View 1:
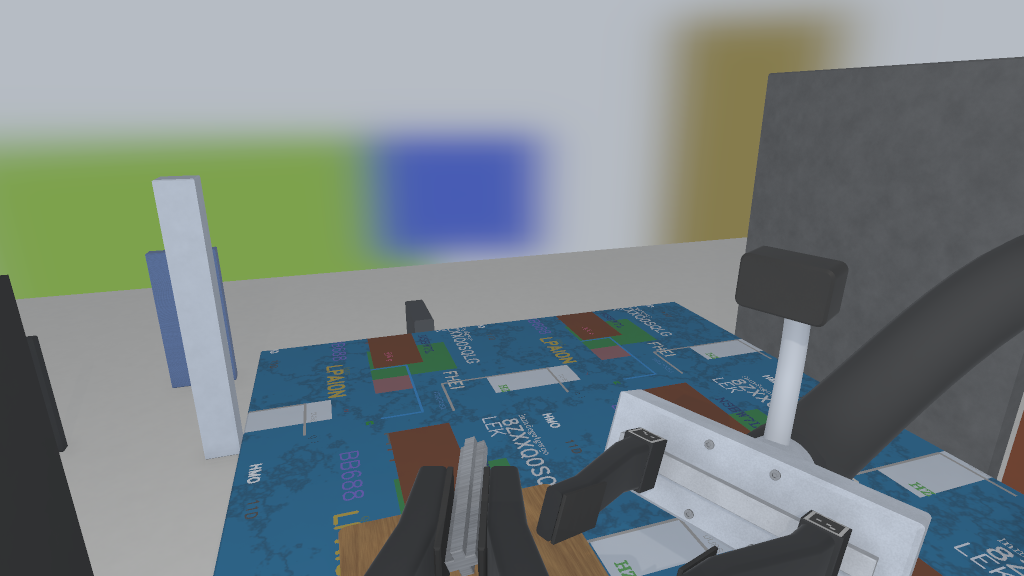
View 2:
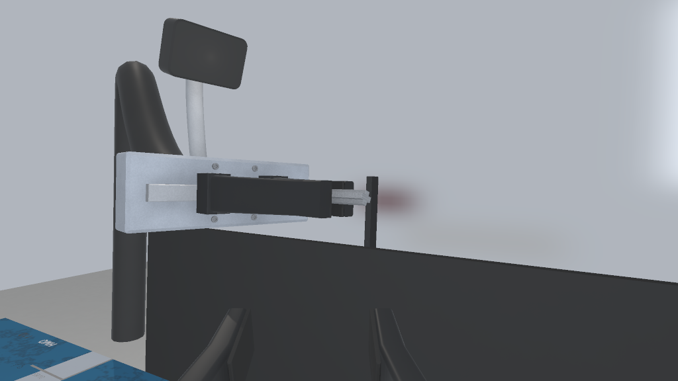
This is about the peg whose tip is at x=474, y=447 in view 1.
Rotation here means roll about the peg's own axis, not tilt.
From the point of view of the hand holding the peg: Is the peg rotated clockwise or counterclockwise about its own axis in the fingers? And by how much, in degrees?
Counterclockwise, 20°

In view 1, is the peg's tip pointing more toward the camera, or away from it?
Away
